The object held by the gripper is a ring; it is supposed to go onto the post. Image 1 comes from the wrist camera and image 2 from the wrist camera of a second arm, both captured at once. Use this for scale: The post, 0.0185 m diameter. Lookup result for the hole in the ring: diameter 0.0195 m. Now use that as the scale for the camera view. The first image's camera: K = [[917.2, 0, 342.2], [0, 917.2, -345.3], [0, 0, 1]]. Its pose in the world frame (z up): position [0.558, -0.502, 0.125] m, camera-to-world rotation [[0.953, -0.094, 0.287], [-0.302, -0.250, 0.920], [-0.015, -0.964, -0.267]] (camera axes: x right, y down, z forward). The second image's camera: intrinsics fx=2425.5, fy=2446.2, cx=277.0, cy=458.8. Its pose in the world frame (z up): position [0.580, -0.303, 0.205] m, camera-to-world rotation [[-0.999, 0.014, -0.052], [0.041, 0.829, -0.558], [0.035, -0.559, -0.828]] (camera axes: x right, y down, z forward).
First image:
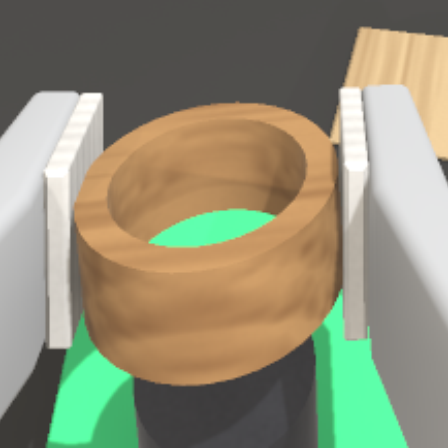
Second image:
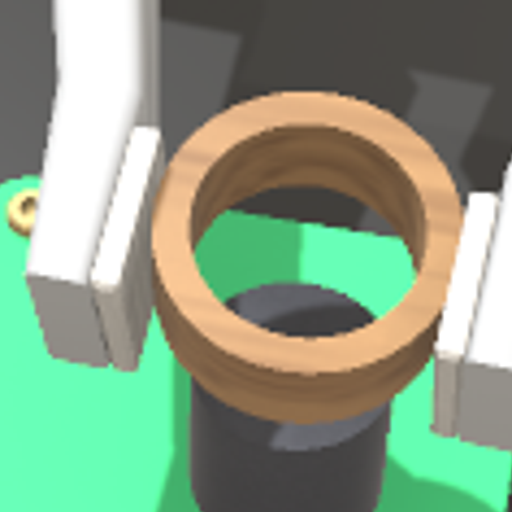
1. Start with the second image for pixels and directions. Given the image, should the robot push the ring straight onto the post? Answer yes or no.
No. Swing the ring's rear end 11.7 degrees to the far side, pivoting on its bottom. Then guide it straight on.
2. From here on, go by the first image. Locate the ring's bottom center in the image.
(216, 276)
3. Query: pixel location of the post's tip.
(225, 364)
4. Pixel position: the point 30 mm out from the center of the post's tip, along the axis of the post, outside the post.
(209, 121)
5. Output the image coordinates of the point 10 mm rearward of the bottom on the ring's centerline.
(208, 180)
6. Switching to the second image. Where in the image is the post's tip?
(293, 363)
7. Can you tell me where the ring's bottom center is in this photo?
(302, 286)
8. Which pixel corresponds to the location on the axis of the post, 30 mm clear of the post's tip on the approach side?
(309, 137)
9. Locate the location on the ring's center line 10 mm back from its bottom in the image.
(308, 231)
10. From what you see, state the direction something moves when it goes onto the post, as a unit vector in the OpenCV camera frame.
[-0.04, 0.56, 0.83]
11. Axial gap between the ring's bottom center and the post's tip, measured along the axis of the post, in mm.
11.4 mm
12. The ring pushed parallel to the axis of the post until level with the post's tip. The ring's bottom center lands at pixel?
(296, 365)
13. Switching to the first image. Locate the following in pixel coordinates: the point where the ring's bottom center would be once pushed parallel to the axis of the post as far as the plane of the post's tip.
(222, 363)
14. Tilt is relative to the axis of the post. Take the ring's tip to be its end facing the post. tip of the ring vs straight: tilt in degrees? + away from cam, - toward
-11.7°
